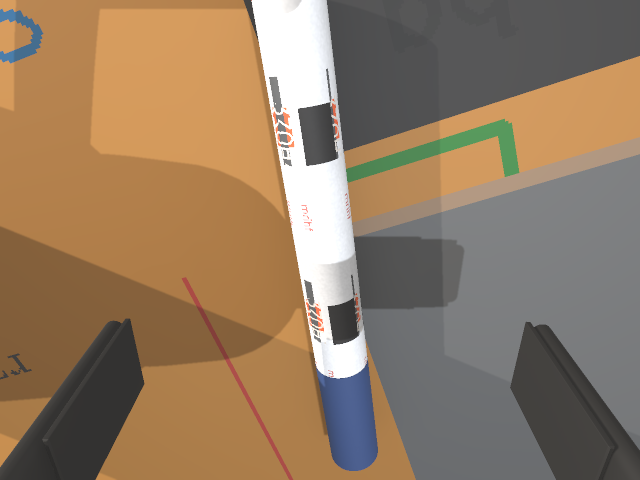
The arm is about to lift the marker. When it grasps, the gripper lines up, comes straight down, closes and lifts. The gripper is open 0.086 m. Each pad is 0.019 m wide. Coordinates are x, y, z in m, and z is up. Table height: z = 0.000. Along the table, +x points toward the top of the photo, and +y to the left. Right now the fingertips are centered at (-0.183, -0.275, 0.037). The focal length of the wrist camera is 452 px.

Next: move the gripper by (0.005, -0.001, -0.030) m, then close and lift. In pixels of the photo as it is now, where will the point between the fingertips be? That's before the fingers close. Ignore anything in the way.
(330, 269)

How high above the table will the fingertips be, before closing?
0.007 m

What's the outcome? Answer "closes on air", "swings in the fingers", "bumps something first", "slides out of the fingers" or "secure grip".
secure grip

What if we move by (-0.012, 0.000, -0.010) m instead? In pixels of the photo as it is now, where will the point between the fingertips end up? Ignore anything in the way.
(326, 362)
